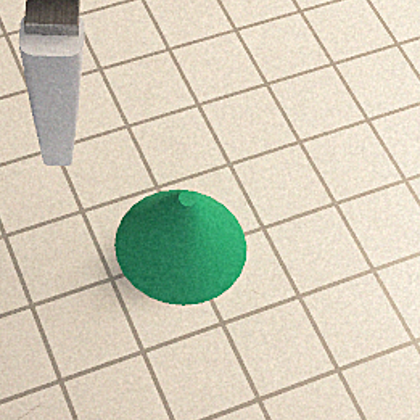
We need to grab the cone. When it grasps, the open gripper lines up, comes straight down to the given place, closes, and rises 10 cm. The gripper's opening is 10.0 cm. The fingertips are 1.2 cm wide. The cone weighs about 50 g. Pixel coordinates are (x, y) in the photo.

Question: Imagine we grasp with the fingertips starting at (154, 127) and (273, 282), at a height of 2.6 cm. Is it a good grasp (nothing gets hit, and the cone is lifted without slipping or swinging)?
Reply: No
